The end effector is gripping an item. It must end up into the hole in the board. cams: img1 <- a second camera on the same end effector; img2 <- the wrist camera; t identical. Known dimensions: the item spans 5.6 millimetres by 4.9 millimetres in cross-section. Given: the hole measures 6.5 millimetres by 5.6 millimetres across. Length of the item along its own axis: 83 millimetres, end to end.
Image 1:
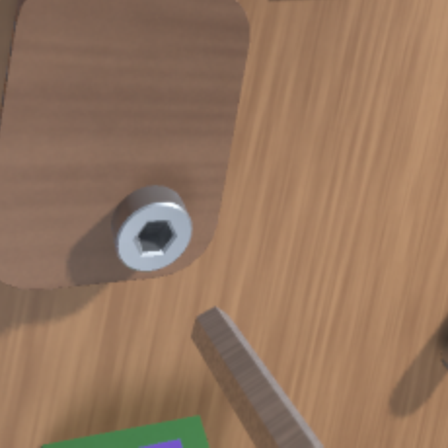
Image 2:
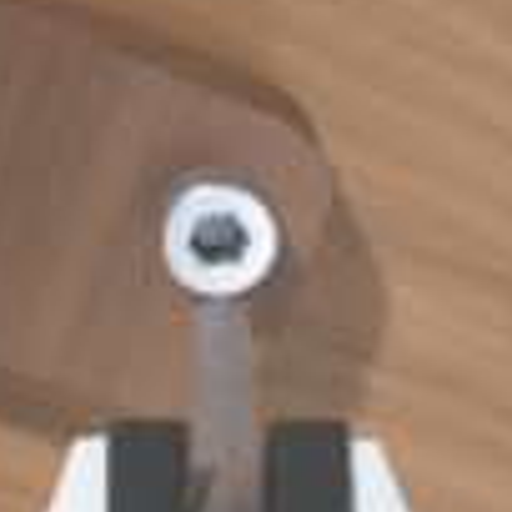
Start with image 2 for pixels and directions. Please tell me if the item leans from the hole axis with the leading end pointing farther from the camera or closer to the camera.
Farther

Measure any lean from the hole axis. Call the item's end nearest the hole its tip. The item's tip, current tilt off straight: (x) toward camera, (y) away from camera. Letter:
y

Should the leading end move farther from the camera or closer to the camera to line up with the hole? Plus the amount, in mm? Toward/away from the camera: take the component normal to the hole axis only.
Farther, 3.0 mm

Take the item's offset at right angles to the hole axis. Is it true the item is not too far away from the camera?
Yes

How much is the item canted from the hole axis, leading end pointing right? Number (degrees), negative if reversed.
2

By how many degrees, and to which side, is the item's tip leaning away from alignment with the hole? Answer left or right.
2 degrees, right

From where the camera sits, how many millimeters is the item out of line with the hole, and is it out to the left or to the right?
1.0 mm, to the left

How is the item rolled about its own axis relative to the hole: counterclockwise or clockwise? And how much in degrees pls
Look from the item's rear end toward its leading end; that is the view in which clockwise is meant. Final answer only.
Counterclockwise, 22 degrees

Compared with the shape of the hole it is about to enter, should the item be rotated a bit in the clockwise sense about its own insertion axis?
Yes
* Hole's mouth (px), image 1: (155, 238)
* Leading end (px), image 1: (209, 324)
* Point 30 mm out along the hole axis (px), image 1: (190, 341)
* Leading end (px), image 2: (222, 321)
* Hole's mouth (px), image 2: (219, 242)
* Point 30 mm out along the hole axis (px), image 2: (237, 346)
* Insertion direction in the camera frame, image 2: [-0.03, -0.46, 0.88]
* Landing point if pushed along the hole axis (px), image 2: (206, 218)
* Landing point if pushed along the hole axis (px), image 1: (169, 224)

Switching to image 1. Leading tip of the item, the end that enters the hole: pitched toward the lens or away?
Away

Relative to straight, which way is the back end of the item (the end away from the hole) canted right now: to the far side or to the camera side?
Camera side
